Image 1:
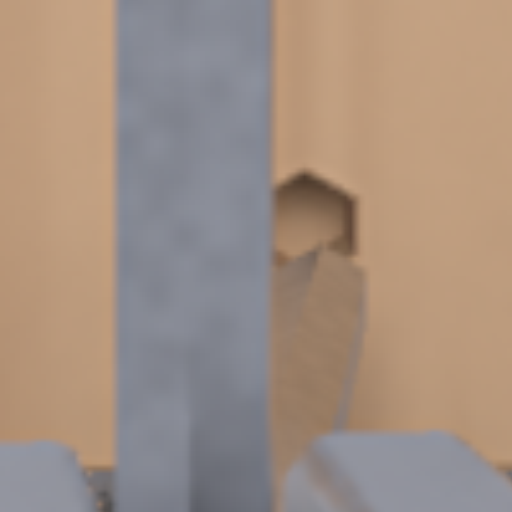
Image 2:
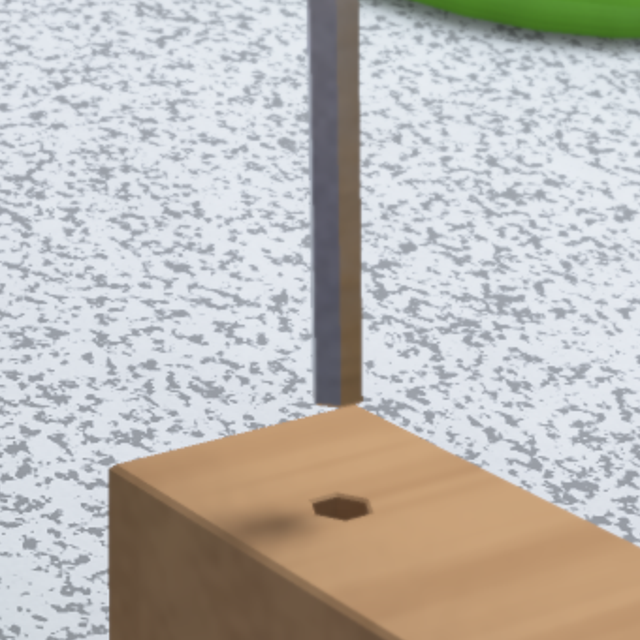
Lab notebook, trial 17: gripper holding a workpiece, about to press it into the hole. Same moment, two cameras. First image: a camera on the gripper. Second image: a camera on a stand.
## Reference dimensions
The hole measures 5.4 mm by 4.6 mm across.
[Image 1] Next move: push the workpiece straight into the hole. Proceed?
Not yet. Swing the workpiece's back end 7 degrees right and 2 degrees down in the image, pivoting on its leading end. Shift the workpiece 0.8 mm up in the image. Then push it straight in.
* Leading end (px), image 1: x=321, y=293
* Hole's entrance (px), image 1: x=305, y=230
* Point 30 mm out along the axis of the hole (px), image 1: x=363, y=391
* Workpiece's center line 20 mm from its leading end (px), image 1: x=296, y=388
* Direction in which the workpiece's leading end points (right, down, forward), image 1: [0.22, -0.14, 0.97]
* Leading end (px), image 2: x=337, y=402
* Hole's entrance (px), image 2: x=340, y=506
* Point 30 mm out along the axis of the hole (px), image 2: x=353, y=172
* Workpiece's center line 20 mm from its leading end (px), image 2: x=334, y=168
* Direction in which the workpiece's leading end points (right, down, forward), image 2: [0.05, 0.97, 0.23]
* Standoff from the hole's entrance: 9.9 mm
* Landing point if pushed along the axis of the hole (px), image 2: x=333, y=508
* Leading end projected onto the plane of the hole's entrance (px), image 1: x=304, y=245
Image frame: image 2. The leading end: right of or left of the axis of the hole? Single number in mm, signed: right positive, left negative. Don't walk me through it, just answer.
-0.6
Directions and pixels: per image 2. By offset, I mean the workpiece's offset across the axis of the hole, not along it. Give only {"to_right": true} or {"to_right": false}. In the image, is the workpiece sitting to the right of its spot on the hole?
{"to_right": false}
